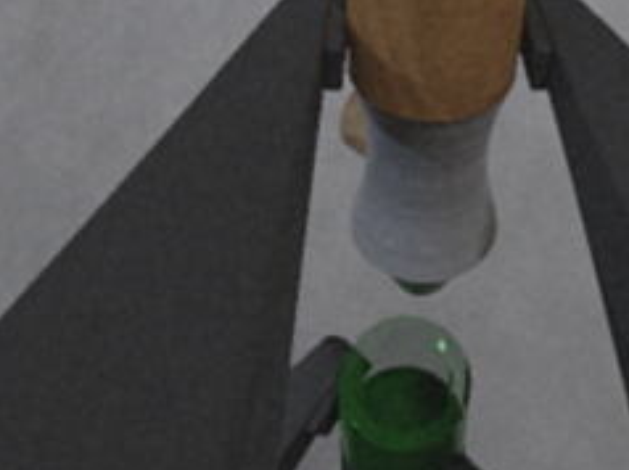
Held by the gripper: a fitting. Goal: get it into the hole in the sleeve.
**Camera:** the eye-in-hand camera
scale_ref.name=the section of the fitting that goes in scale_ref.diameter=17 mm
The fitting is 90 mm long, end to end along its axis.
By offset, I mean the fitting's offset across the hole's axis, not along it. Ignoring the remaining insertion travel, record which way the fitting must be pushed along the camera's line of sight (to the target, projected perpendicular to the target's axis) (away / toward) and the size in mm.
Toward, 1.5 mm

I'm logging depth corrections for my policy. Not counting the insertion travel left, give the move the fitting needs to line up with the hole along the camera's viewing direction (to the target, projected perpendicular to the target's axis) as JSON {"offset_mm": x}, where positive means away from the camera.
{"offset_mm": -1.5}

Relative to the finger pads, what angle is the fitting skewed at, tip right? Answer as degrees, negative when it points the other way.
0
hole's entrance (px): [406, 376]
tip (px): [420, 270]
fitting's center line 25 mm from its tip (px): [426, 160]
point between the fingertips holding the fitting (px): [432, 9]
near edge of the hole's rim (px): [403, 428]
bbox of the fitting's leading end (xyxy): [393, 247, 448, 295]
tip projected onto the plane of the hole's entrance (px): [415, 369]
